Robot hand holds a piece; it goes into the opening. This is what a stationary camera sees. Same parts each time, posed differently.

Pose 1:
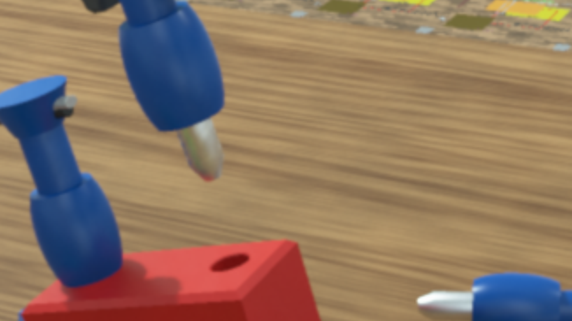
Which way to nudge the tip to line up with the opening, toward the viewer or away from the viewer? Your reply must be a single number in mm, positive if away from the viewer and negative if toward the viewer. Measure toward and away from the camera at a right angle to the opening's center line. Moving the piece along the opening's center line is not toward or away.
4.4
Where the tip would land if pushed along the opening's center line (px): (241, 265)

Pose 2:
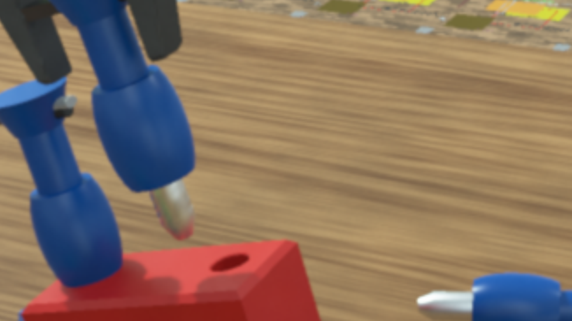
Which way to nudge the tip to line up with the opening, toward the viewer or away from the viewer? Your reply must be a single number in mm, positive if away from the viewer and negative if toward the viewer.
1.6
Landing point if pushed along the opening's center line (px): (197, 275)

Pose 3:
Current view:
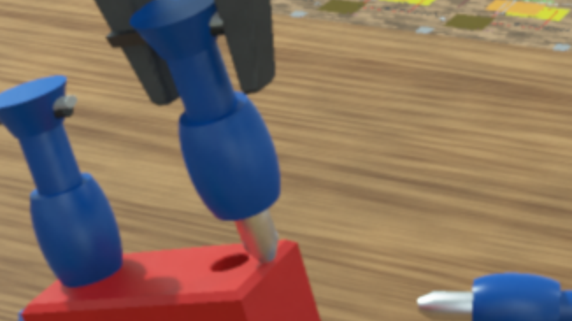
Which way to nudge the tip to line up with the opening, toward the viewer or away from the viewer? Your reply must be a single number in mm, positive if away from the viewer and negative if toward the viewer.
6.4
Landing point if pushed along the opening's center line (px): (267, 259)

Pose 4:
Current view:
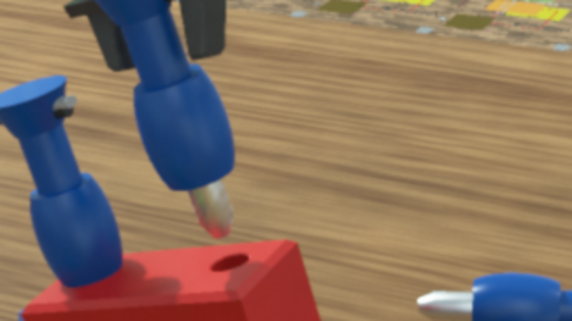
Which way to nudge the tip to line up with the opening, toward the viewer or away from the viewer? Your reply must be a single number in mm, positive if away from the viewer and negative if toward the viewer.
1.5
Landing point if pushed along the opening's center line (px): (231, 263)

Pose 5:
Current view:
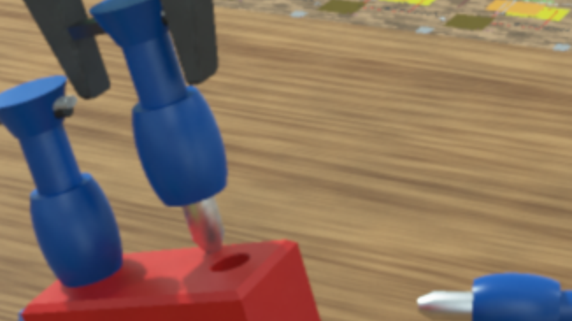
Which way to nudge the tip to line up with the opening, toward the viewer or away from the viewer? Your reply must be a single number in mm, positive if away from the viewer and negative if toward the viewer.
-11.3
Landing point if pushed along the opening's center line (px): (214, 250)
